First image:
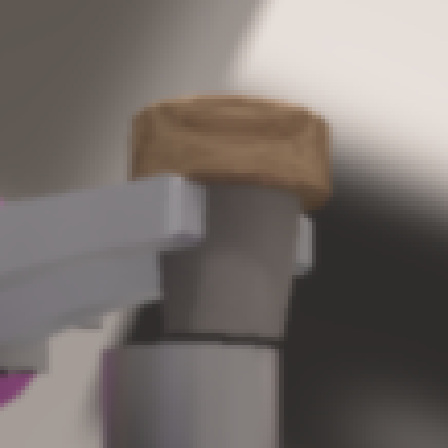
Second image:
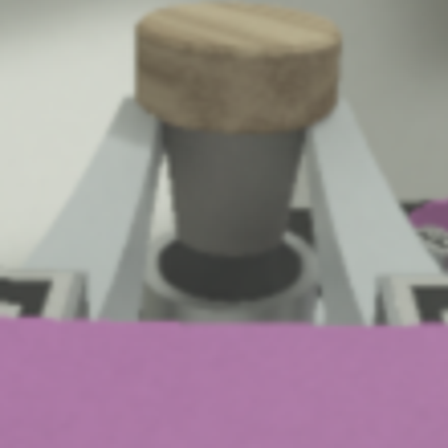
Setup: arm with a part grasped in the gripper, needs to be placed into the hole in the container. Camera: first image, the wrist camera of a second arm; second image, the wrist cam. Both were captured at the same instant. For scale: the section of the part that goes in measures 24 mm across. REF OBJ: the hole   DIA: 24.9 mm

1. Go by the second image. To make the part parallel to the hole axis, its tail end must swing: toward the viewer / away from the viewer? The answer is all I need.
Toward
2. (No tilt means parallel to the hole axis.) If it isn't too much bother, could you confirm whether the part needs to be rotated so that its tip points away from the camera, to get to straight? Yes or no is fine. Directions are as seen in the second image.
Yes
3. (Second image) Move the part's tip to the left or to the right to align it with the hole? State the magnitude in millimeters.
0 mm
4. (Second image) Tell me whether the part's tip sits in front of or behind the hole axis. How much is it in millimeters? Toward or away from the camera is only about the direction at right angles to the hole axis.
Behind, 7 mm
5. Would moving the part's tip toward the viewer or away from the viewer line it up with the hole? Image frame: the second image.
Toward
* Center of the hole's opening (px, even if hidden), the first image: (190,352)
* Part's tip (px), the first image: (223,336)
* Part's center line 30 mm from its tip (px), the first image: (230,160)
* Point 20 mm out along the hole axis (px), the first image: (190,237)
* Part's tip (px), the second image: (229,231)
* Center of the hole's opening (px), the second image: (229,262)
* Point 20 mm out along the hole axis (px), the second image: (232,154)
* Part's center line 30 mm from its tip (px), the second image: (237,63)
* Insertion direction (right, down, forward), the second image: [-0.03, 0.92, 0.39]
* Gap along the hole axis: 2 mm
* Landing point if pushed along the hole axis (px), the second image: (229,242)
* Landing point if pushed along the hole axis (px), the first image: (223,349)
